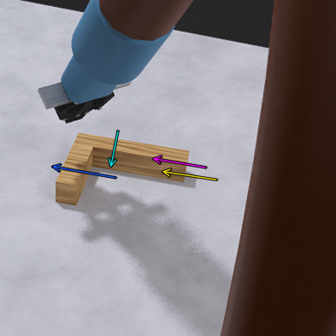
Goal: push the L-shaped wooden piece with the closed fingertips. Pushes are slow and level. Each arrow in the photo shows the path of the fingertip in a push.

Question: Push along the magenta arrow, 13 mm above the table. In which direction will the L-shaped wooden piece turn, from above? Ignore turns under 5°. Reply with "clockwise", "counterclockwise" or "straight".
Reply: counterclockwise
